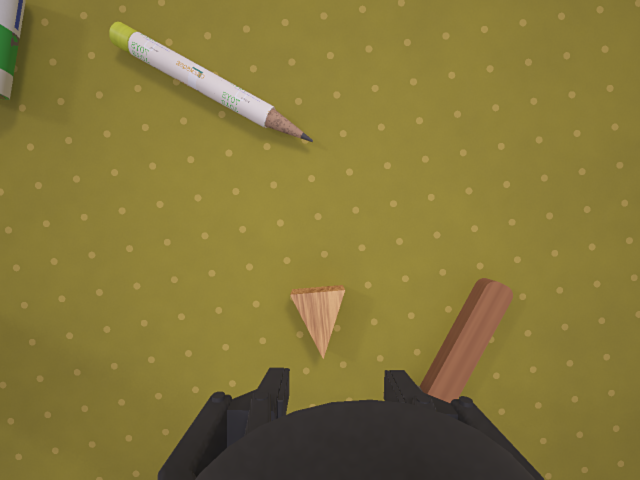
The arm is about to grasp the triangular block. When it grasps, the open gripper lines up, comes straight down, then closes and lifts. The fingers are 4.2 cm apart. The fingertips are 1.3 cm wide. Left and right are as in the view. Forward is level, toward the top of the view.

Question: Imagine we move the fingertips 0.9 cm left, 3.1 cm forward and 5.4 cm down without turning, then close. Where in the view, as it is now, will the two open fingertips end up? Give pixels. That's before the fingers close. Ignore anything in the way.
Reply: (283, 289) and (351, 290)

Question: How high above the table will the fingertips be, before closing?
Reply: 0.7 cm

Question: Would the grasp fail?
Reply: No.

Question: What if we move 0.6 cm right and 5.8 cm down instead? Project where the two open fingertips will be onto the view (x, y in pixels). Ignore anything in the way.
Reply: (306, 336) and (372, 337)

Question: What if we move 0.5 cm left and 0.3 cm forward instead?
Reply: (278, 376) and (372, 378)

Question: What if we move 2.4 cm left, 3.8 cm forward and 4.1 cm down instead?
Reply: (254, 280) and (327, 282)

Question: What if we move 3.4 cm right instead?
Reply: (365, 381) and (459, 383)

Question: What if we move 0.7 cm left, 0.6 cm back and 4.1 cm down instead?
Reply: (283, 356) and (355, 357)

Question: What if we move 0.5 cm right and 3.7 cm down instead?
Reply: (304, 349) and (378, 350)

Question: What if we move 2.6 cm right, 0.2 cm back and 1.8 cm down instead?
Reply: (343, 367) and (426, 369)
